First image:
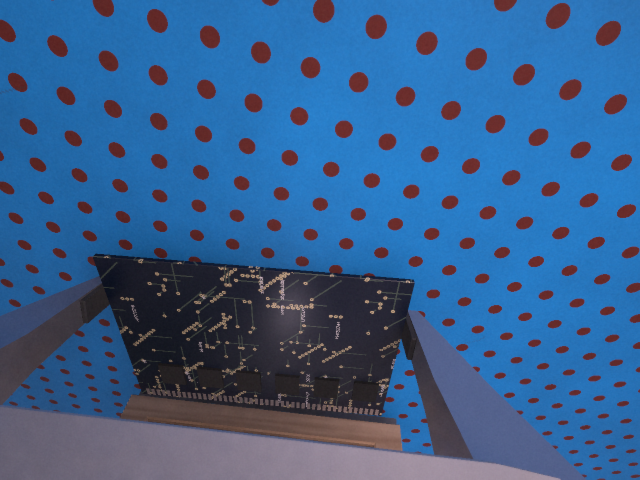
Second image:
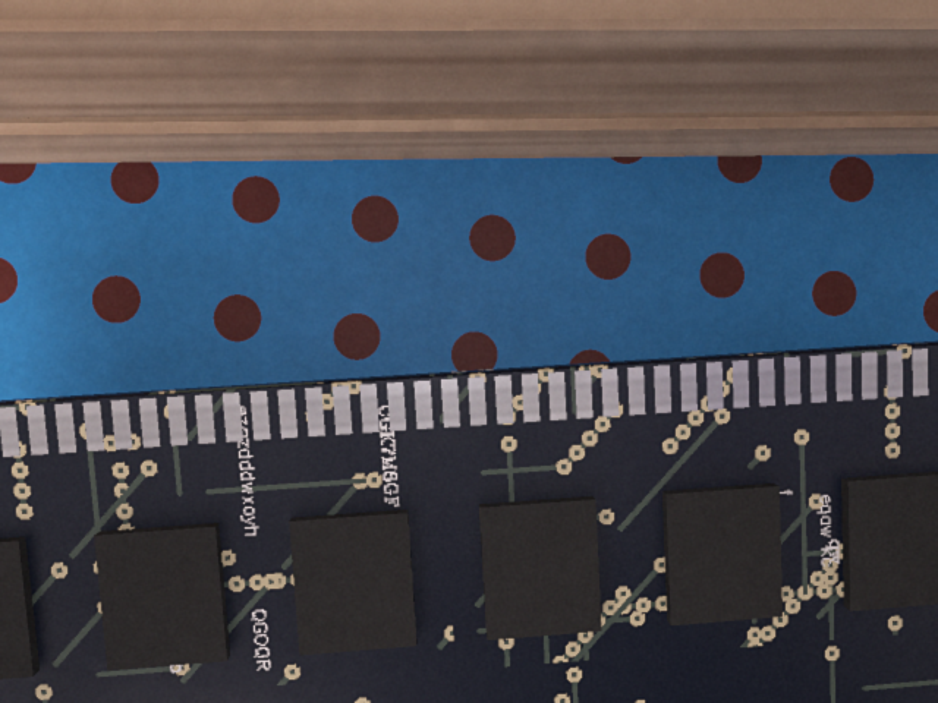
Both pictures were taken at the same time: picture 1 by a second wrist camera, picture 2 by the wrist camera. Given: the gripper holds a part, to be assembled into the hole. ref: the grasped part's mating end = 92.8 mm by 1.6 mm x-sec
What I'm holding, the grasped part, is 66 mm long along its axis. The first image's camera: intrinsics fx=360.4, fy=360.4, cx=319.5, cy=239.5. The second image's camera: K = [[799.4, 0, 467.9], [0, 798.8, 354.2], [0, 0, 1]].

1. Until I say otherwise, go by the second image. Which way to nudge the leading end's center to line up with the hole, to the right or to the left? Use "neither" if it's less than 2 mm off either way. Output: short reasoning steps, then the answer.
Leading end at [480, 370], hole at [477, 122]
Gap along the axis ≈ 17.4 mm
Pushed straight in, it lands at [474, 138]
Its miss has a component of 3.3 px to the left
Scale that way ≈ 13.79 px/mm
Offset = 3.3 / 13.79 = 0.2 mm
Final answer: neither

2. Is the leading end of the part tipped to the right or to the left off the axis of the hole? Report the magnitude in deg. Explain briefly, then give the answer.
Leading end at [480, 370]
20 mm back along its center line: [494, 627]
If it were straight, that would be at [486, 635]
The difference has a component of 9.0 px to the right
At about 13.1 px/mm, that's 9.0 / 13.1 = 0.7 mm
Its rear end leans asin(0.7 / 20) = 2° that way, so its leading end points to the left
Final answer: 2 degrees left

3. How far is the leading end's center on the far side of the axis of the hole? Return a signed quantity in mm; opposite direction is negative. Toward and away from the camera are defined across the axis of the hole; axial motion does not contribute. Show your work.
The second image: leading end at [480, 370], hole at [477, 122]
The first image: leading end at [261, 403], hole at [259, 434]
Let g be the gap along the axis, d the offset away from the second image's camera, and s the offset to the right in the second image
s ≈ -0.2 mm
In the second image it looks 17.9 mm out along the axis: 0.96 g + 0.27 d = 17.9
In the first image it looks 10.7 mm out along the axis: 0.4 g + 0.9 d + 0.16 s = 10.7
Solving: g = 17.5 mm, d = 4.2 mm
Final answer: 4.2

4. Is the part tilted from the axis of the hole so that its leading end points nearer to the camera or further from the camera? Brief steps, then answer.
Leading end at [480, 370]
20 mm back along its center line: [494, 627]
If it were straight, that would be at [486, 635]
The difference has a component of 7.4 px further from the camera
At about 4.61 px/mm, that's 7.4 / 4.61 = 1.6 mm
Its rear end leans asin(1.6 / 20) = 5° that way, so its leading end points nearer to the camera
Final answer: nearer
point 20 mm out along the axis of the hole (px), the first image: [259, 410]
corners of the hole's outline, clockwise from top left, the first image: [150, 418], [371, 443], [371, 451], [147, 425]
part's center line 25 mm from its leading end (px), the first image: [258, 361]
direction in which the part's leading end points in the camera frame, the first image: [-0.05, 0.84, 0.55]
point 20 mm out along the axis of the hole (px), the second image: [484, 408]
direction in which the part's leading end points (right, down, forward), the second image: [-0.06, -0.99, -0.09]
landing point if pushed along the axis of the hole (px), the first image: [261, 424]

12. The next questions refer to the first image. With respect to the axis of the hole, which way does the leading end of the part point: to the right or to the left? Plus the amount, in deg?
1 degree right
